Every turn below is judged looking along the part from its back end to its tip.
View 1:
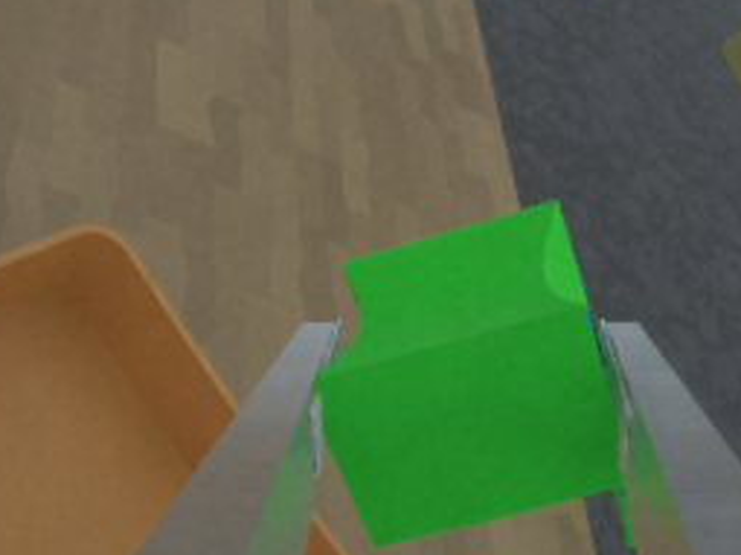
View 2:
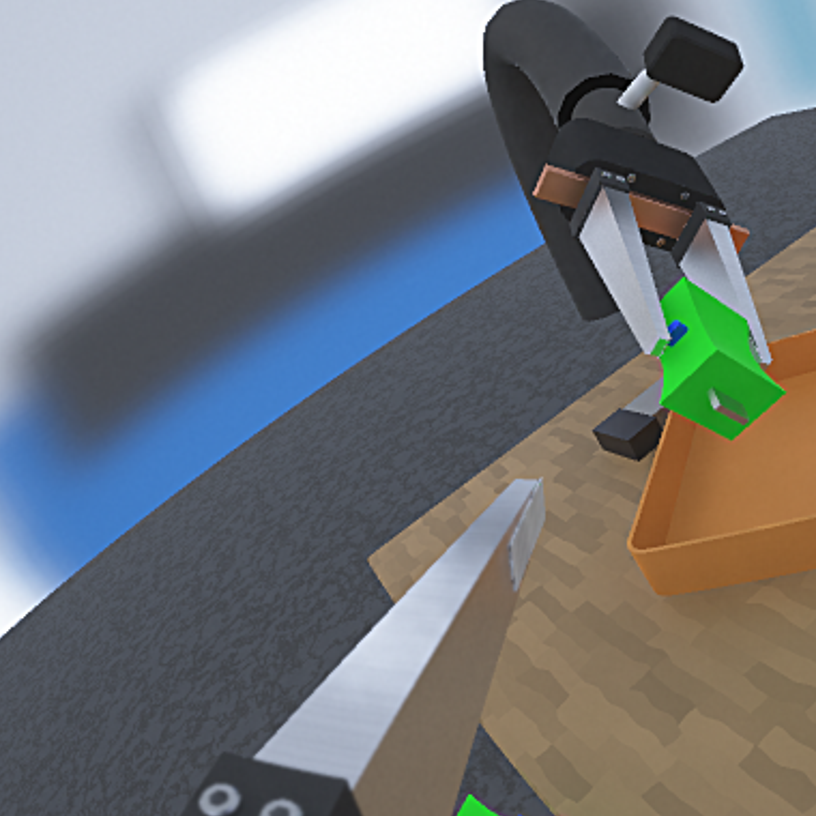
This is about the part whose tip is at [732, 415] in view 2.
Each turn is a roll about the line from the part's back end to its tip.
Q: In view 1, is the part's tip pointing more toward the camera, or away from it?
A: Away
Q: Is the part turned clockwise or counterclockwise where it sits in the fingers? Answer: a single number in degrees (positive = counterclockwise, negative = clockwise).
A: 17.2
